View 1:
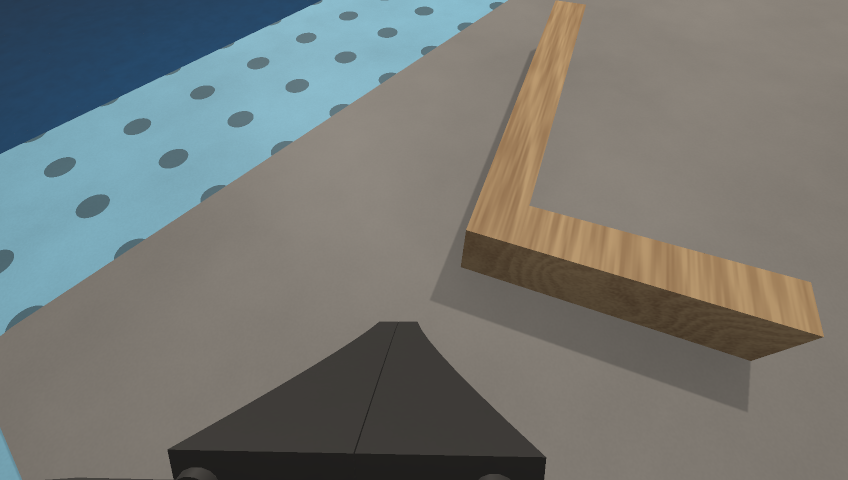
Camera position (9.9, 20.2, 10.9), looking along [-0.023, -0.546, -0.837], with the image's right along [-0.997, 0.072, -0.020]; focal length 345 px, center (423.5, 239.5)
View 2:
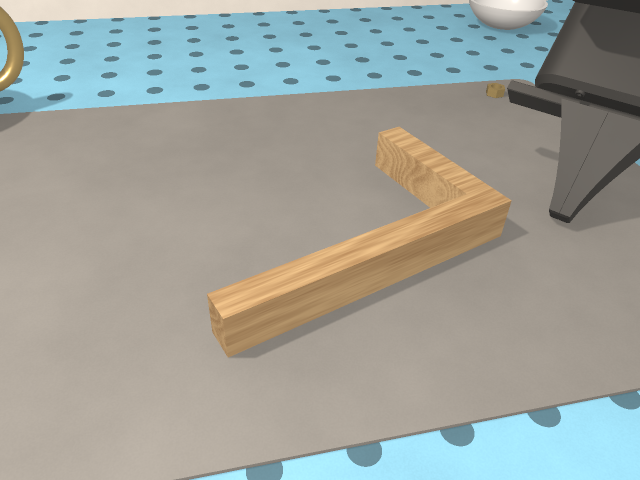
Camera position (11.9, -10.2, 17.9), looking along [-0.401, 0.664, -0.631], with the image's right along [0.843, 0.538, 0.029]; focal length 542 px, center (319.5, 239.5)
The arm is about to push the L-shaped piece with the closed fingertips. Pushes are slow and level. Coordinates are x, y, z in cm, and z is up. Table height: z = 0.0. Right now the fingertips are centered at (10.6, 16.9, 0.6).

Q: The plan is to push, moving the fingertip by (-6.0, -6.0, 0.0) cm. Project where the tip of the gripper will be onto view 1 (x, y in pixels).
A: (544, 177)

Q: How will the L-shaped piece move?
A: It slides along with almost no turn.

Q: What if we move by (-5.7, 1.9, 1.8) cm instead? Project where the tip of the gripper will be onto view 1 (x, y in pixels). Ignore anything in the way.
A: (641, 378)
